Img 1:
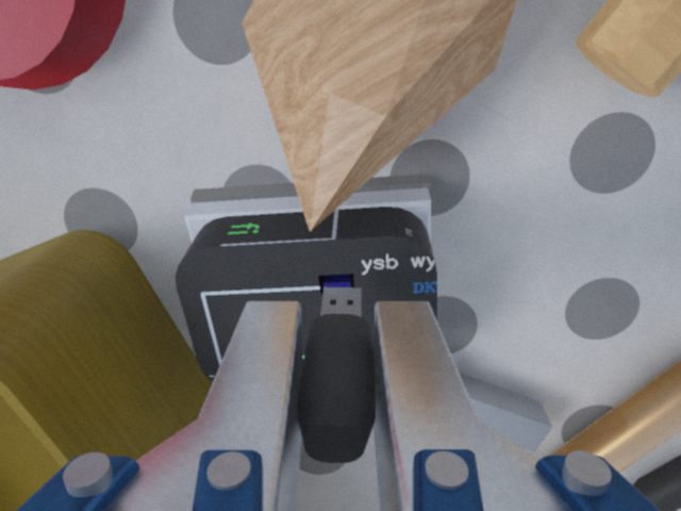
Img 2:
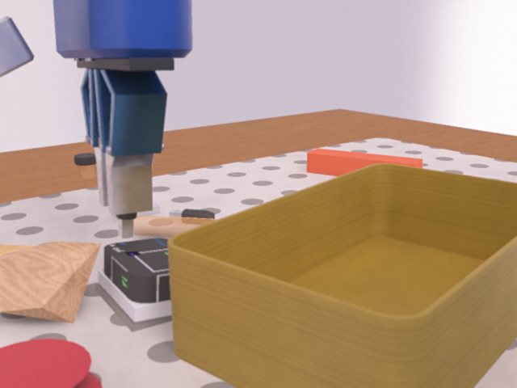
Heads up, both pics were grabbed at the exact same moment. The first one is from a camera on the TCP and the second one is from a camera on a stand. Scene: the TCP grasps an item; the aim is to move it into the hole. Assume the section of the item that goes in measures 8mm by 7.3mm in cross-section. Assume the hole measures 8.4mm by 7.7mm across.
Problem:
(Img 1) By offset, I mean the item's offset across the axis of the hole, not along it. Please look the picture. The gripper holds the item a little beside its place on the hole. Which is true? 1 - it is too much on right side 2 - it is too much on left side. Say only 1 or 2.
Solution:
1
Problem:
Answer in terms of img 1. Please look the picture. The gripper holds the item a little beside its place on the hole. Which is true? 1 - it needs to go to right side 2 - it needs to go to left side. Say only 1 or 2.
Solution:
2
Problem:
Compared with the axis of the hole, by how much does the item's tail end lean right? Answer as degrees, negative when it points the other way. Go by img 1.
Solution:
0
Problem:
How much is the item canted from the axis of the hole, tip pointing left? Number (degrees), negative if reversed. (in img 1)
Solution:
0
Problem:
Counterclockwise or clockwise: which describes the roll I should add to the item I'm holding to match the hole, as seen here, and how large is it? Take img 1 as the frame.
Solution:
Counterclockwise, 5°.
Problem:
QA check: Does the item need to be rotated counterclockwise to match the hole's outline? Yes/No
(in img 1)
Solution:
Yes
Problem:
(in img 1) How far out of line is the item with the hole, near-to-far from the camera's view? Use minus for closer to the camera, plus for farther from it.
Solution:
-4.0 mm
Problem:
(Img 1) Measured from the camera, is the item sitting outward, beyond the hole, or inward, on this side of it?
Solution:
Inward
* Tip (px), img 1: (342, 300)
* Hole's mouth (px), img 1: (337, 288)
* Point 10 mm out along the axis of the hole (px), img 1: (335, 313)
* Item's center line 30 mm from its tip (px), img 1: (336, 404)
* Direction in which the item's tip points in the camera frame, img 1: [0.04, -0.50, 0.86]
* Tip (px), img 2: (126, 236)
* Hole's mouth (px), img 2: (133, 253)
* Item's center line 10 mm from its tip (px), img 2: (126, 220)
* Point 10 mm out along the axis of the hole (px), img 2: (133, 237)
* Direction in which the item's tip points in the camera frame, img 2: [-0.07, 0.97, 0.23]
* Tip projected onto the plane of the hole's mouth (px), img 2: (125, 253)
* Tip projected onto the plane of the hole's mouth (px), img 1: (344, 274)
